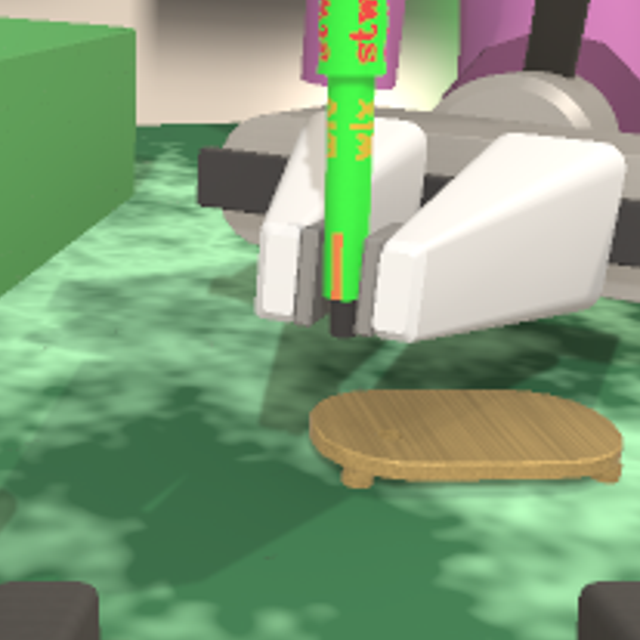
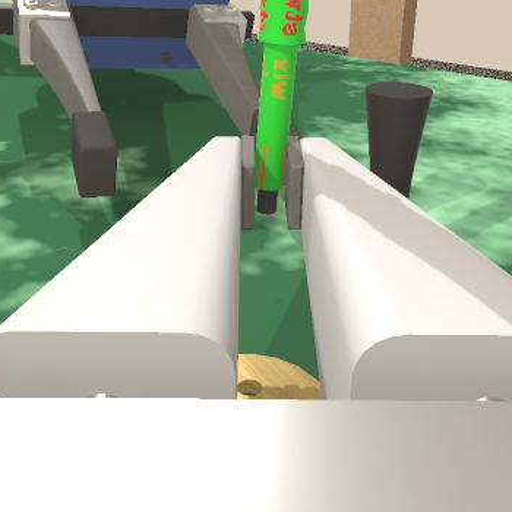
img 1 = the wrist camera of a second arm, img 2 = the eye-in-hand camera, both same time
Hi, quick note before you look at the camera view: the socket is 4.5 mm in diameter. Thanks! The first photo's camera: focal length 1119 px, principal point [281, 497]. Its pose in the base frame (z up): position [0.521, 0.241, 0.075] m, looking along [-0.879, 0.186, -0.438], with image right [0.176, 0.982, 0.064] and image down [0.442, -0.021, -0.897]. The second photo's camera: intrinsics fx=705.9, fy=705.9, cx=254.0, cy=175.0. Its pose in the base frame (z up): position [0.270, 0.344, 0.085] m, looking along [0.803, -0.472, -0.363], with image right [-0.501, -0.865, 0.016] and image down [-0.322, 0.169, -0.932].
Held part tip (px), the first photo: [343, 334]
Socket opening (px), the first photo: [390, 435]
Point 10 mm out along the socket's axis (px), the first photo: [396, 377]
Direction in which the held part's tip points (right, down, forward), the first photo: [-0.01, 0.91, 0.42]
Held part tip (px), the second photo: [266, 210]
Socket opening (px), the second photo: [249, 387]
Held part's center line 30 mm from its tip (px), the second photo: [279, 58]
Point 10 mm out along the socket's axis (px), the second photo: [250, 339]
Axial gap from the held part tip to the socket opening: 23.4 mm
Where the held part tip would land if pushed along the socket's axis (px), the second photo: [263, 313]
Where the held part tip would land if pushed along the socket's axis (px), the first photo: [329, 488]
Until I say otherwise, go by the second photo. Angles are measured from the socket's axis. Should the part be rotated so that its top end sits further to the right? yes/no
no
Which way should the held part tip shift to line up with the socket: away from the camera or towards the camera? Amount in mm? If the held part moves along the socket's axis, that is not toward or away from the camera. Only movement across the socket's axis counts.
Towards, 24.0 mm
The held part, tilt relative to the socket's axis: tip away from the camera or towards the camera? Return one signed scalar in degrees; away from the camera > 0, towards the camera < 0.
0
